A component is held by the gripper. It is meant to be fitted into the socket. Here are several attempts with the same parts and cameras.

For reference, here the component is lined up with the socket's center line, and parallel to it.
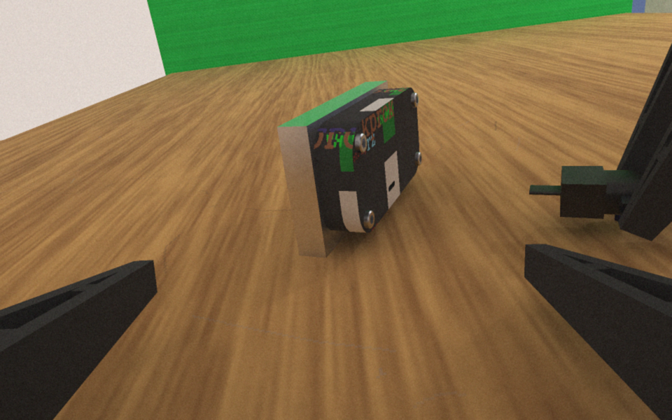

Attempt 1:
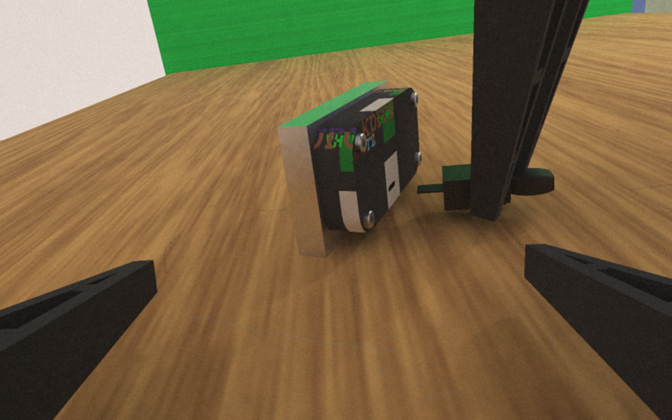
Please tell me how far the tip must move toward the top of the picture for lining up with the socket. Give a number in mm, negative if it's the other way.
+0.9

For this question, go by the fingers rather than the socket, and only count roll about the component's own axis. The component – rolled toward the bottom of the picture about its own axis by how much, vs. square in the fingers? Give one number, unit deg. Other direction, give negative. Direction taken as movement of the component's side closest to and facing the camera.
-1

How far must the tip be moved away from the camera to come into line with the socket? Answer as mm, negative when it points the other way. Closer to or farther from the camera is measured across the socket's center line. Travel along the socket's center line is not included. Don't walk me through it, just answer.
-2.6

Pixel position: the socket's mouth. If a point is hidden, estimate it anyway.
[391, 186]

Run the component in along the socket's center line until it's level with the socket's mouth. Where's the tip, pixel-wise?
[393, 188]

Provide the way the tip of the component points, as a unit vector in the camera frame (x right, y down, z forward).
[-0.97, 0.06, 0.23]

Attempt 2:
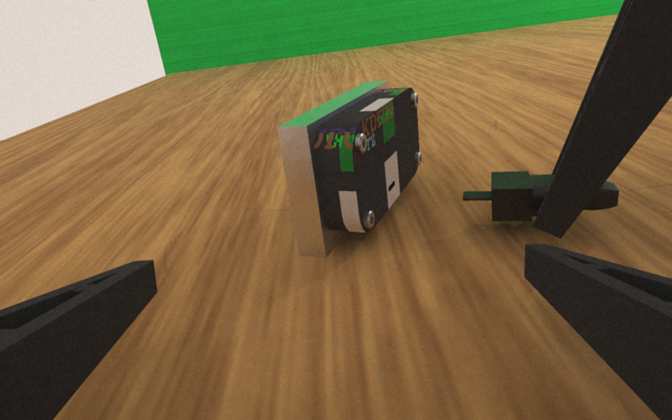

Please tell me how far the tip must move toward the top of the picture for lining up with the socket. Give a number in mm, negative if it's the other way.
+2.6

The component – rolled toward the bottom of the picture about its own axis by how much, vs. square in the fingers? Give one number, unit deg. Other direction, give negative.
0

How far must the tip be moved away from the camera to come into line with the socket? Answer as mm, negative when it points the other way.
+3.2

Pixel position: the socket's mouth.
[391, 186]

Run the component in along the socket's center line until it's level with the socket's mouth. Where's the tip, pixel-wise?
[388, 193]

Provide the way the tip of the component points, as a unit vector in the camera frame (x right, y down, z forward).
[-0.96, 0.00, 0.29]

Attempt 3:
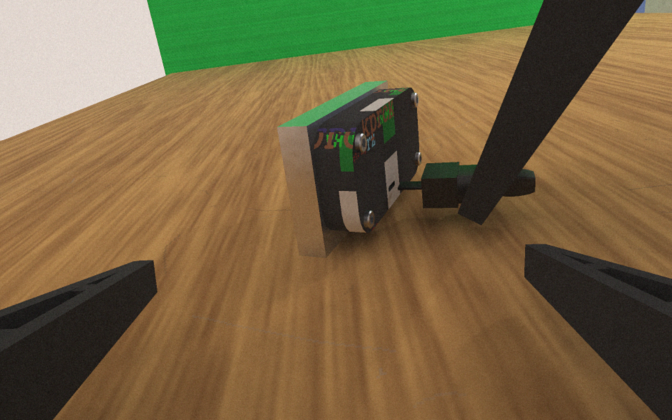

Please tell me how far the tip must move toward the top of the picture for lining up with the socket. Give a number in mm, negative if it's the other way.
-0.1

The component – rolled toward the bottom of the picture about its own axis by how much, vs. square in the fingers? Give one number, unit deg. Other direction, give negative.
0

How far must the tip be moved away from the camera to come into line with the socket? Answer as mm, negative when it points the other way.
-0.2

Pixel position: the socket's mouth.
[391, 186]

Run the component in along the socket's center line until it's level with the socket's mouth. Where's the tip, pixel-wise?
[392, 185]

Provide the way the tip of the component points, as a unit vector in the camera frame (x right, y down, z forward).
[-0.95, 0.02, 0.31]

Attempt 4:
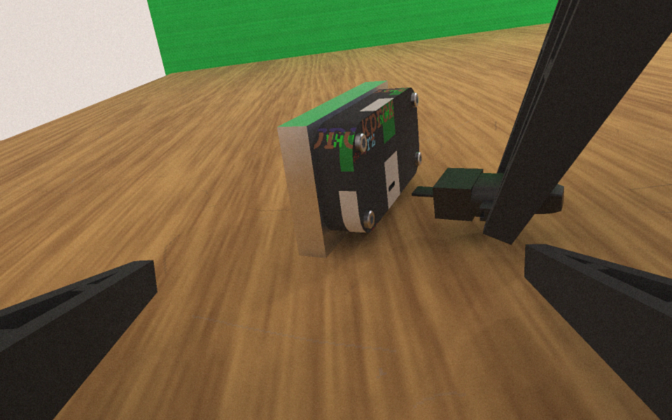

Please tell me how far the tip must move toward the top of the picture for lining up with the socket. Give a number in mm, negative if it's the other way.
+1.4

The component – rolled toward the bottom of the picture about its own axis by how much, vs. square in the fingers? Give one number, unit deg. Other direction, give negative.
0

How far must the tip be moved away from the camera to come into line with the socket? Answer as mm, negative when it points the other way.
+8.5

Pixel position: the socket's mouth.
[391, 186]

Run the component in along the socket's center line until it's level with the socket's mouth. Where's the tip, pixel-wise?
[383, 190]

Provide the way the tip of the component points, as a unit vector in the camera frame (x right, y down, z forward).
[-0.88, -0.07, 0.48]

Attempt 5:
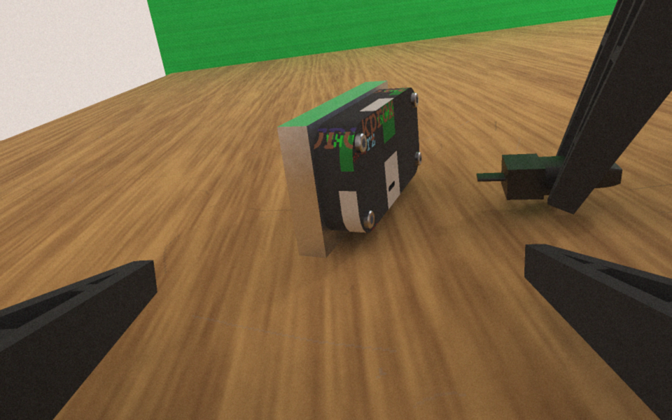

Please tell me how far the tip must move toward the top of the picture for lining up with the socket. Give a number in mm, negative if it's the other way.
-3.6

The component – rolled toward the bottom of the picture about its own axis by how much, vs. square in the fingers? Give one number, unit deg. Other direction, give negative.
0

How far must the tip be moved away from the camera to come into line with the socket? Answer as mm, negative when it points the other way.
-8.1

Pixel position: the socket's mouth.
[391, 186]

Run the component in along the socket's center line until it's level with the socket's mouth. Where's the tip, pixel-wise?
[398, 176]

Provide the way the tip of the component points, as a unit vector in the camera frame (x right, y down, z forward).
[-0.98, 0.02, 0.22]

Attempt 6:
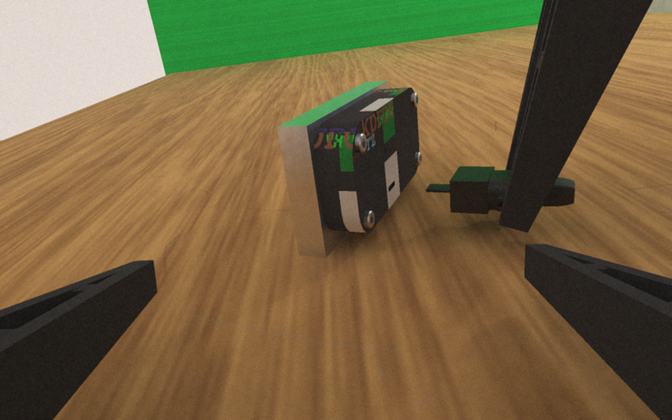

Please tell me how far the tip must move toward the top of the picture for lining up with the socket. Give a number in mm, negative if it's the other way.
+0.2

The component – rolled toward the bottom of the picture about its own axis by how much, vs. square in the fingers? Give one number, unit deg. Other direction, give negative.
-2

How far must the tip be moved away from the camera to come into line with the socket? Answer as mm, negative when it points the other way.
+2.9

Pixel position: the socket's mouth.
[391, 186]

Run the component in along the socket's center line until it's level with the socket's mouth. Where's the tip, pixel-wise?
[389, 186]

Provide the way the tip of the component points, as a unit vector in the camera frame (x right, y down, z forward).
[-0.91, -0.05, 0.41]
